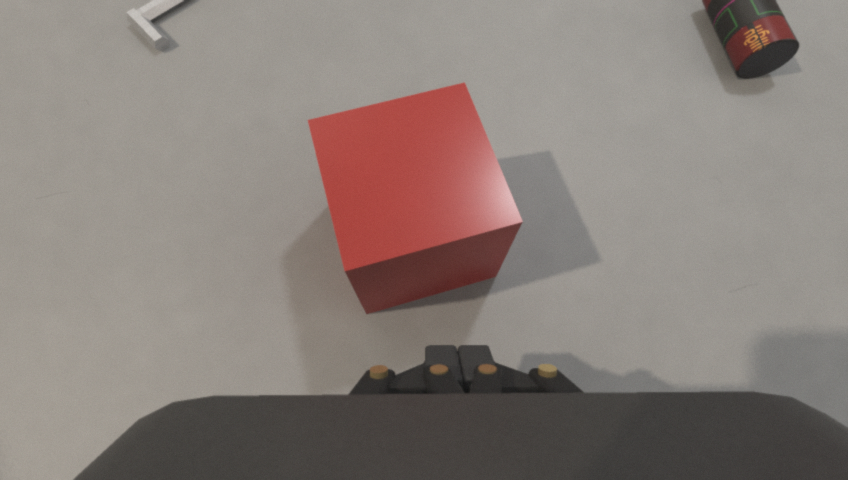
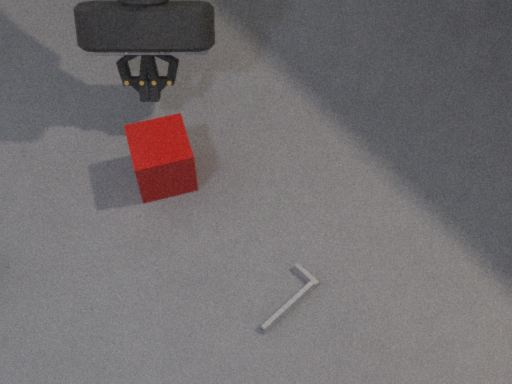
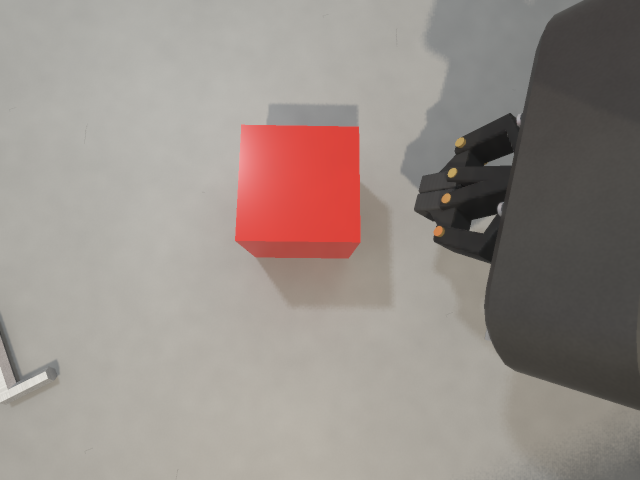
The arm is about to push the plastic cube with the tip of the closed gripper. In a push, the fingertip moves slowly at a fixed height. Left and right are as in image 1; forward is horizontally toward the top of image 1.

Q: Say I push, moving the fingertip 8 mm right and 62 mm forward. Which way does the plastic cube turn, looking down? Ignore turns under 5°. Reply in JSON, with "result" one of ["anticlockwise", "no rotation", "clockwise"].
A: {"result": "anticlockwise"}
